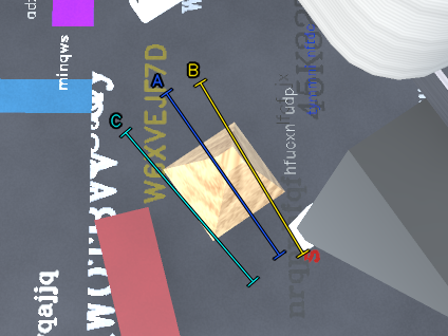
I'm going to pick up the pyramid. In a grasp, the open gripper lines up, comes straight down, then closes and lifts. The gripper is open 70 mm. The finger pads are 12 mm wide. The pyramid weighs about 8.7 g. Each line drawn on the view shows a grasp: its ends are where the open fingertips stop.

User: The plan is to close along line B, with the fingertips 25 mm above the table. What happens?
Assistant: It's held firmly, and lifts cleanly.
